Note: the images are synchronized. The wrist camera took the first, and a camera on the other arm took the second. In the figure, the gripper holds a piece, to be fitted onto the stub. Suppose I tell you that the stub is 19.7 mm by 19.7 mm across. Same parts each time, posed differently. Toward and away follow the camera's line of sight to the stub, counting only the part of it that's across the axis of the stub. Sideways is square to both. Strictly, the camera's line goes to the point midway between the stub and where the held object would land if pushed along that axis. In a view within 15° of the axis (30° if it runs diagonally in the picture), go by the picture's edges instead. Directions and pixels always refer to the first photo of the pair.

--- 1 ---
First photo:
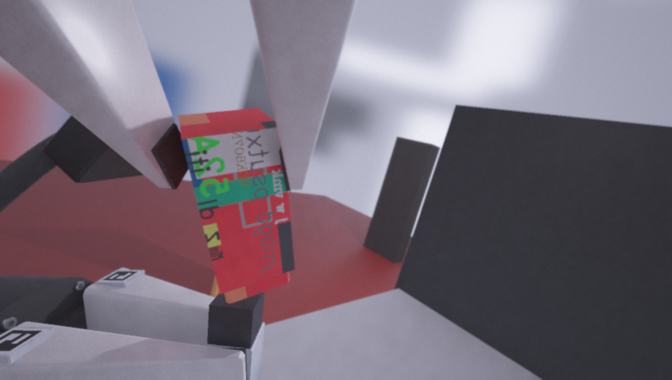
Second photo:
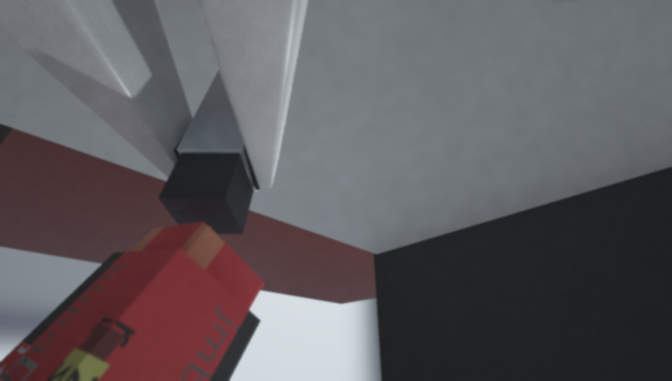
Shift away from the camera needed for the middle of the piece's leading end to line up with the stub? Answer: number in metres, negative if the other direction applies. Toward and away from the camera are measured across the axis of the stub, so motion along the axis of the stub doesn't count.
-0.0014
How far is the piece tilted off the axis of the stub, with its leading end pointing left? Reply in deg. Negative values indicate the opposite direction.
-10.7
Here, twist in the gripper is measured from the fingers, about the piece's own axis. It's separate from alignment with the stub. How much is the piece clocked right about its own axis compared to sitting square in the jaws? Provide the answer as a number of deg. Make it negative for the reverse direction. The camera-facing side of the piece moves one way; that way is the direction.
29.2
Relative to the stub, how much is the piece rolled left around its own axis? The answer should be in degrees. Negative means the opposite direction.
-29.2

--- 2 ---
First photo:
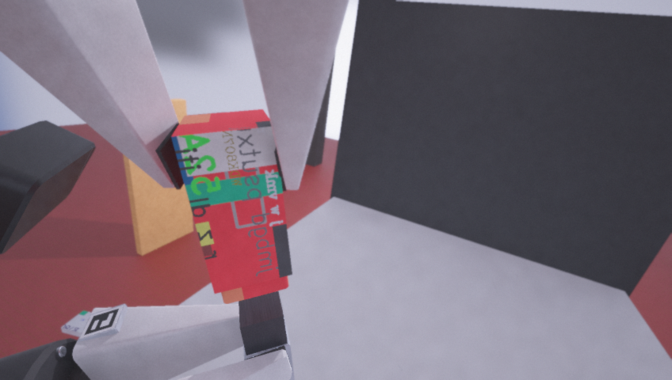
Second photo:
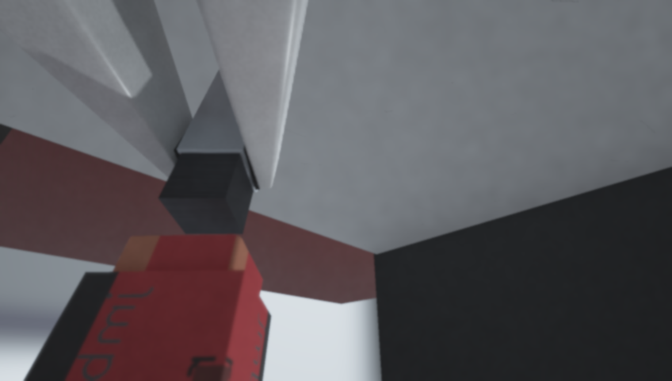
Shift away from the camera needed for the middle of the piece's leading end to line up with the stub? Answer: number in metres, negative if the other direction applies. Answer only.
-0.0046
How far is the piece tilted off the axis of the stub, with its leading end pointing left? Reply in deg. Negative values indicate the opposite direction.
-0.4
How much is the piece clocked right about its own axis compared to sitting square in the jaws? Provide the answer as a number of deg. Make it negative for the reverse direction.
21.2
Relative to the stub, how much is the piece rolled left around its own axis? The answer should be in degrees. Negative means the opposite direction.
-0.6

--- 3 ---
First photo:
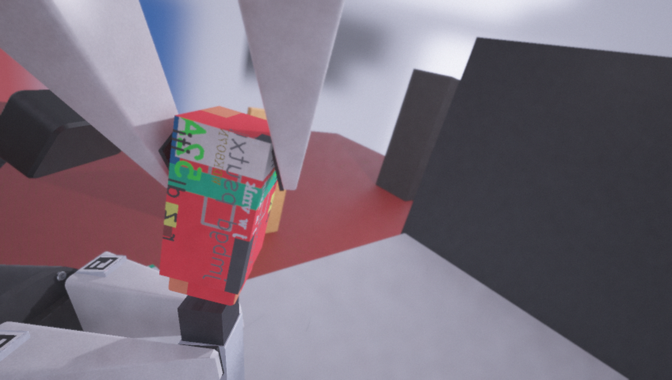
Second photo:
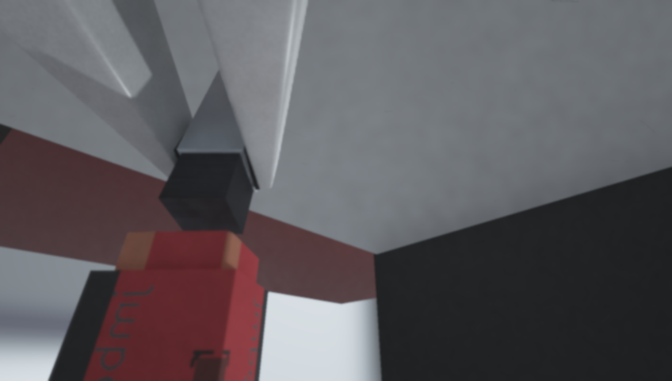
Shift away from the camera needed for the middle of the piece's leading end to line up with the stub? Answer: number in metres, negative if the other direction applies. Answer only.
-0.0004
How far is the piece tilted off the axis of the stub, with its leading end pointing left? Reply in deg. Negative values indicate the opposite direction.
10.4
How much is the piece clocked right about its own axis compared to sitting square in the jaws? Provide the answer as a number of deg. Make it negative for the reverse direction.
0.4
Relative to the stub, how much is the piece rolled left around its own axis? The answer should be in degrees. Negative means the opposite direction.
-1.7

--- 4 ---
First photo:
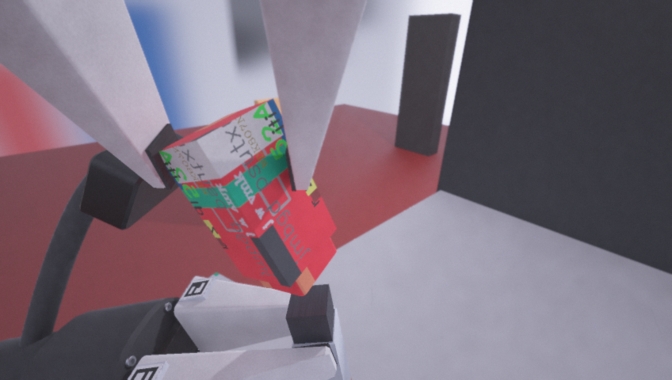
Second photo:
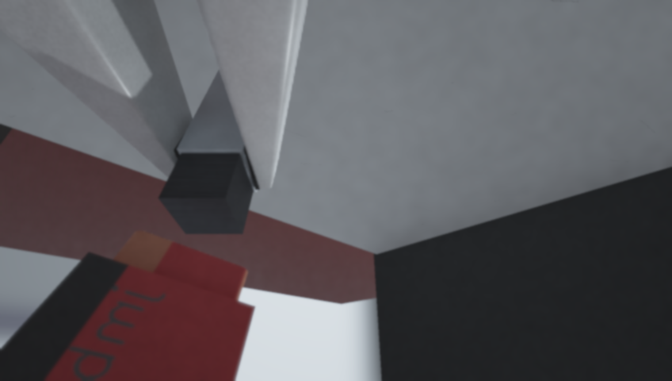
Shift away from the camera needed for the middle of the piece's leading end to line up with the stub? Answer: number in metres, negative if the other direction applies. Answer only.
-0.0005
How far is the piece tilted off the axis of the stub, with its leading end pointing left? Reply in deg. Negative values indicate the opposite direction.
-13.1
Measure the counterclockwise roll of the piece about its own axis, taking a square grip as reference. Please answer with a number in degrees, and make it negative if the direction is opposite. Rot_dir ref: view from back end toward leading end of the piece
-30.6
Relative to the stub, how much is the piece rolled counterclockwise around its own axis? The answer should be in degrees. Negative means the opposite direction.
-30.7
